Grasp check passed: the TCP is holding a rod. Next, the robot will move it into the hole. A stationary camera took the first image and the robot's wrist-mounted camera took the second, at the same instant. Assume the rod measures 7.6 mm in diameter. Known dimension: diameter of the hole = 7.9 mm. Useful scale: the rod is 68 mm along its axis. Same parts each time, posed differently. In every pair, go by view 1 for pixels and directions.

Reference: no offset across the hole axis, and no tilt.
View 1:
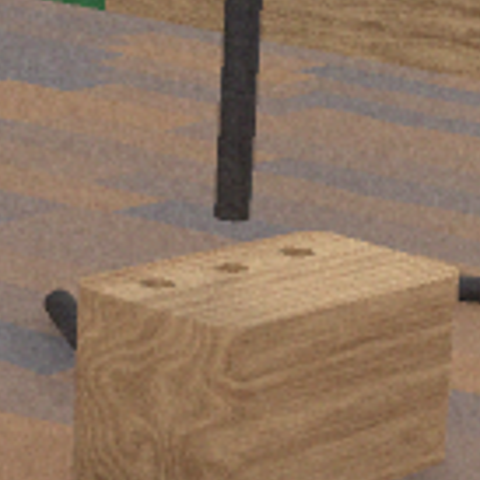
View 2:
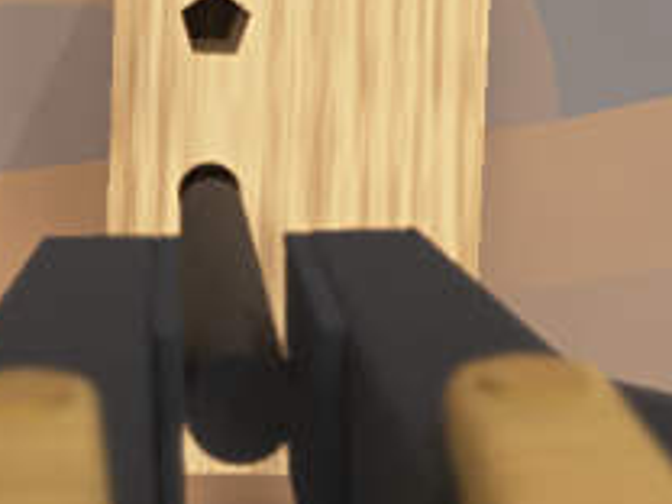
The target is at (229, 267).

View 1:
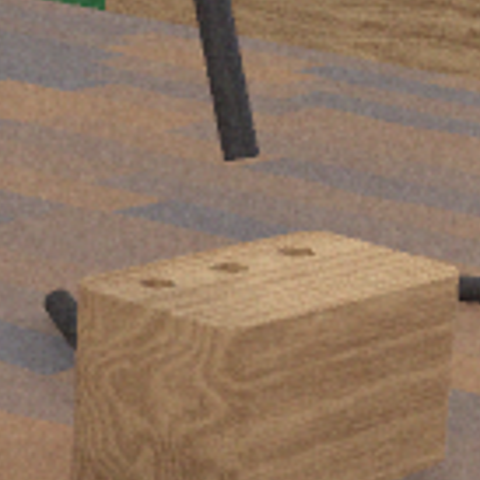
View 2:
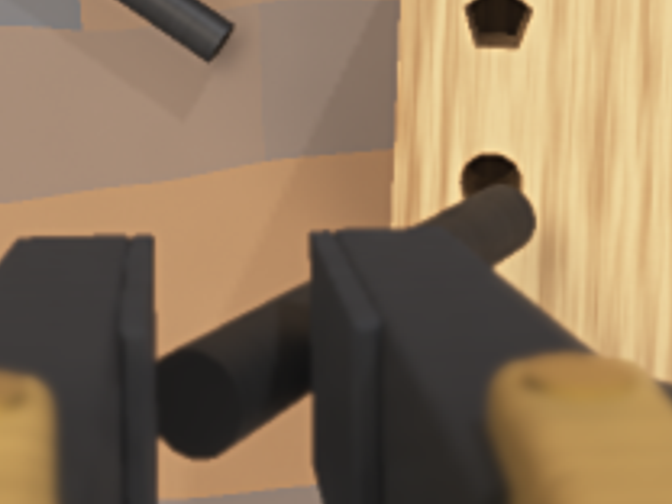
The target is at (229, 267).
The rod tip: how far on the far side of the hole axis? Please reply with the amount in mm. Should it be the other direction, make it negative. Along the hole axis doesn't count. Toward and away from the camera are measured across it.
-0.6
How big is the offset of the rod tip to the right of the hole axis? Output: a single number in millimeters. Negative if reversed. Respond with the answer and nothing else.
1.3
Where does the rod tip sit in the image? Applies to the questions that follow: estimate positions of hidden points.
(241, 159)

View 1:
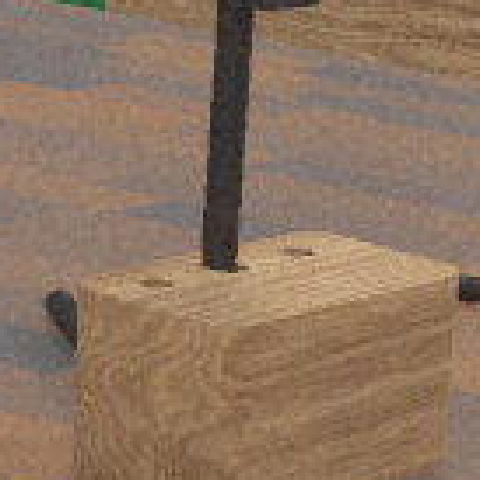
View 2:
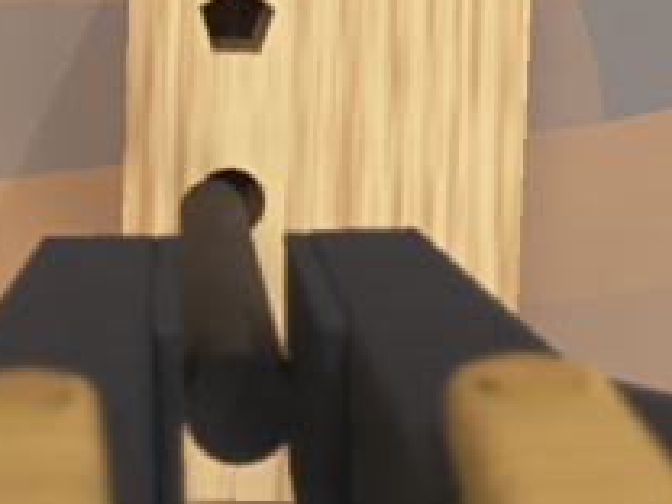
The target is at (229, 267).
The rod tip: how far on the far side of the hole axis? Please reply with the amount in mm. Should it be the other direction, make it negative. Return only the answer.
0.7
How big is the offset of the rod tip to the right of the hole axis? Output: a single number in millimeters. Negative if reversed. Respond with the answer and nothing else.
-2.3
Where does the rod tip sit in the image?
(218, 264)

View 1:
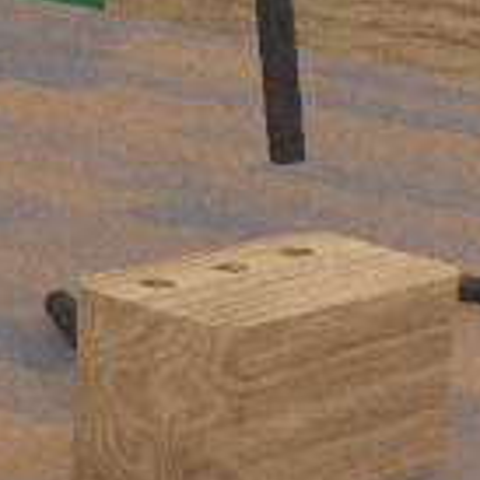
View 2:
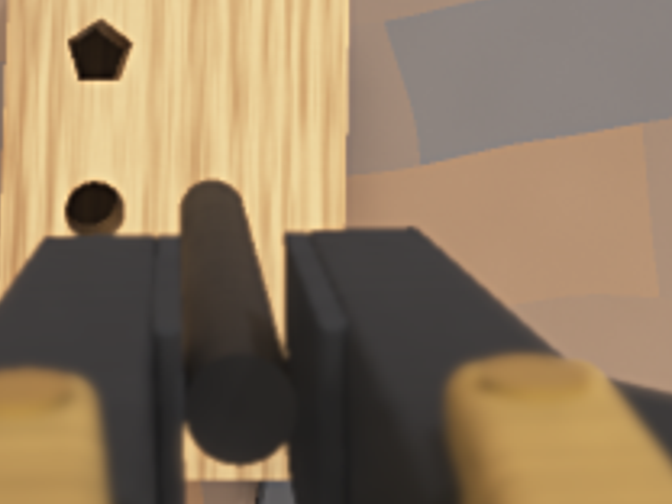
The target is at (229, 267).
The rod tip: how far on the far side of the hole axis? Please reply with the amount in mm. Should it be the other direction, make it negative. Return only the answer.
-6.9
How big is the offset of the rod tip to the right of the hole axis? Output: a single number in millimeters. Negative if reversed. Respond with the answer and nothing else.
10.8
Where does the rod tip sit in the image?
(287, 159)

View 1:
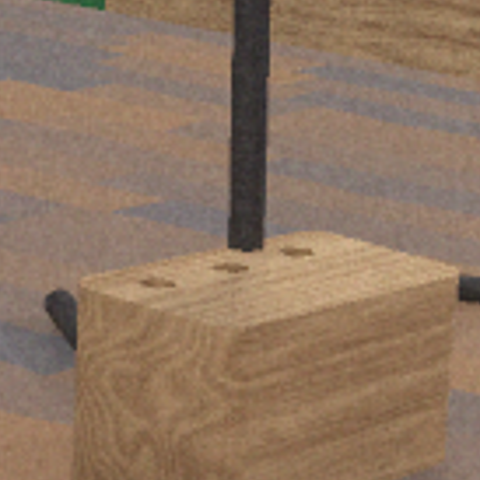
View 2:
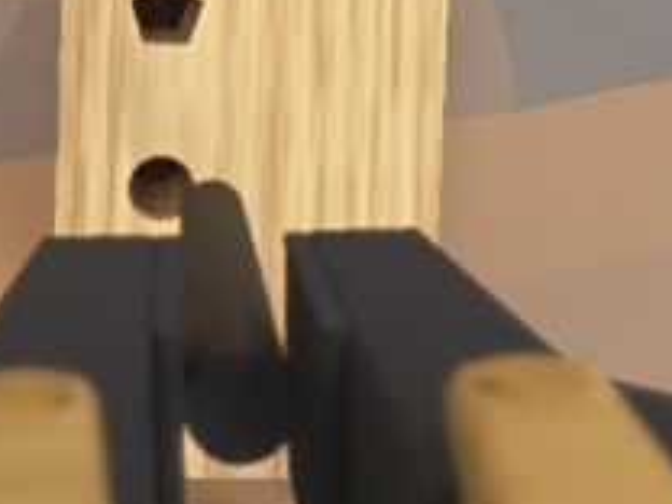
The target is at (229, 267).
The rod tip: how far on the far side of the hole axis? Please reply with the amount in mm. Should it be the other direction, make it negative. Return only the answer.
-4.9
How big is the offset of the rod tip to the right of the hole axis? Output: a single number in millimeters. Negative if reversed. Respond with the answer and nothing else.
3.2
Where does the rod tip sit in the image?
(246, 247)
